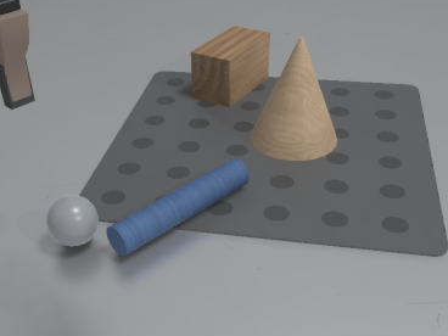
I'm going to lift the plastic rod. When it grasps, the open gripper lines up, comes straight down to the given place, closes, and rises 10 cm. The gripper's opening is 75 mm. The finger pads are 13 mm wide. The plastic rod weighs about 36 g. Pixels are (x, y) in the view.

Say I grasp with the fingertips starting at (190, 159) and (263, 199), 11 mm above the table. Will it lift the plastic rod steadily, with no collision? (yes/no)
yes
